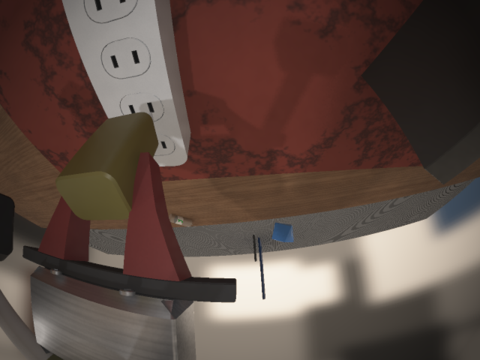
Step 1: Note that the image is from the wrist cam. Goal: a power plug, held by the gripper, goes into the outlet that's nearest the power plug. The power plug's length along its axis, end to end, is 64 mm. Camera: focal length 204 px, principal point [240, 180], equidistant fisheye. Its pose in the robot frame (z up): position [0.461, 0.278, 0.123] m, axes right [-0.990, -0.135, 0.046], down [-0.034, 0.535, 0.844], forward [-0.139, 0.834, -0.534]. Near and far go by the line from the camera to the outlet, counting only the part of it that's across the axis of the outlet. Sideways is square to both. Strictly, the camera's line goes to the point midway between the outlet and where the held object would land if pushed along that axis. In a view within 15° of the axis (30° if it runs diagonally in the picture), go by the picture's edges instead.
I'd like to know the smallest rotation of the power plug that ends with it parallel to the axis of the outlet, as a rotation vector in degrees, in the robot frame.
[-17, 1, 0]
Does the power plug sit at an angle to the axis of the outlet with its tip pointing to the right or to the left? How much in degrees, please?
right, 8 degrees
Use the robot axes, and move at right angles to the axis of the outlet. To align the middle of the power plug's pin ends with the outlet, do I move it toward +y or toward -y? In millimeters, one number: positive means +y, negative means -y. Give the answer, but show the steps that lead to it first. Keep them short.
Move to the right ≈ -2.9 mm, along [-0.87, 0.50, 0.00]
Move further from the camera ≈ 2.2 mm, along [0.50, 0.87, 0.00]
y: -2.9 × 0.5 + 2.2 × 0.87 = 0.5 mm
So: 0.5
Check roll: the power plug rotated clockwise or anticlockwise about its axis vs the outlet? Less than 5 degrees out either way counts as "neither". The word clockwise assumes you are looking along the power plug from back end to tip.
neither
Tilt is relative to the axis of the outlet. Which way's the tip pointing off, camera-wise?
Away from the camera.
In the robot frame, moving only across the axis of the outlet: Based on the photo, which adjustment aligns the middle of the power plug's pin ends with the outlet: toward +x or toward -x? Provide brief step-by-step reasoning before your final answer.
Move to the right ≈ -2.9 mm, along [-0.87, 0.50, 0.00]
Move further from the camera ≈ 2.2 mm, along [0.50, 0.87, 0.00]
x: -2.9 × -0.87 + 2.2 × 0.5 = 3.6 mm
So: +x
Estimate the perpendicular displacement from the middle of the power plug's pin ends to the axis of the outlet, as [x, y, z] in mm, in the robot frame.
[3.6, 0.5, 0.0]
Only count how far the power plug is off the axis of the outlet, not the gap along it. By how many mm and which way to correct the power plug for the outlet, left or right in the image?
2.9 mm left
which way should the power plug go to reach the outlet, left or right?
left
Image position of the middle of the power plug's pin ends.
[142, 118]
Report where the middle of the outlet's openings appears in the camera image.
[141, 108]
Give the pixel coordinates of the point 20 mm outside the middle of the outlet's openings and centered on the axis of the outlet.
[131, 131]
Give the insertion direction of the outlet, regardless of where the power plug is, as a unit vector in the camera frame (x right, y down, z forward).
[-0.05, -0.84, 0.53]
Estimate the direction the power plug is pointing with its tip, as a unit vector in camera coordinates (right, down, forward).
[-0.09, -0.65, 0.75]
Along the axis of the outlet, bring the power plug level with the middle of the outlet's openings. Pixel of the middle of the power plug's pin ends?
[146, 107]
